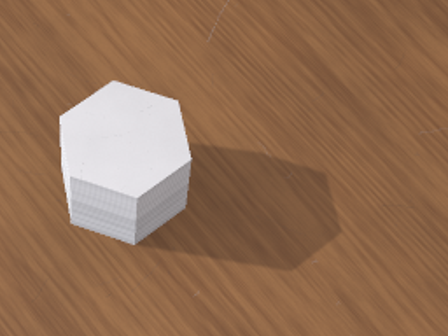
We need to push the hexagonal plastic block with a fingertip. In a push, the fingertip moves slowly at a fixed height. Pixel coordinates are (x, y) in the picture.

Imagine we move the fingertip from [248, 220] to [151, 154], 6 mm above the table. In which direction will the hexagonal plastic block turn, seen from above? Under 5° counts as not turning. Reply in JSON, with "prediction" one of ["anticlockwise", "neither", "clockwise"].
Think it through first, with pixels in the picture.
In the picture, it goes mostly left.
The center of mass is at [124, 163]. Projected to the push's height, it's at [123, 180].
The push's line passes above the center of mass.
Pushing left, above the center of mass, turns it counterclockwise.
Answer: {"prediction": "anticlockwise"}
